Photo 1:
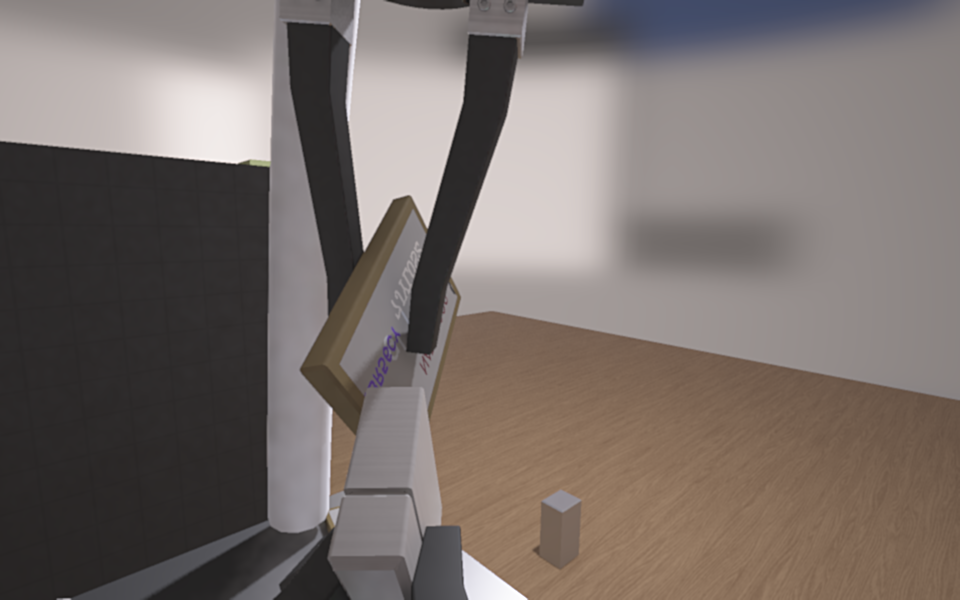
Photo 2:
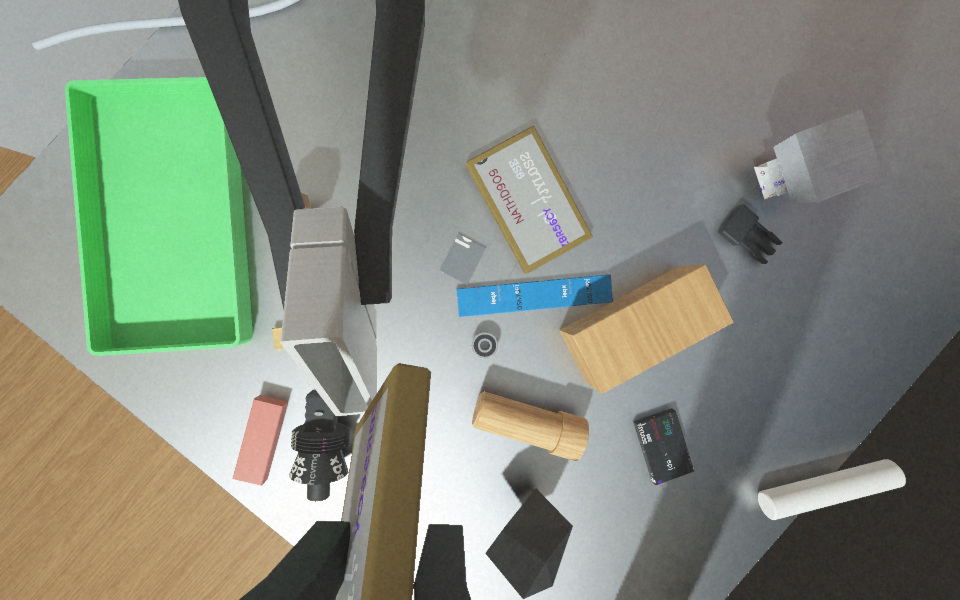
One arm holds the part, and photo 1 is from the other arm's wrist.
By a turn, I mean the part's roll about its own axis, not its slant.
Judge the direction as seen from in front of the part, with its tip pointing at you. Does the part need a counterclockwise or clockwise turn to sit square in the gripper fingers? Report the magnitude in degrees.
22° clockwise
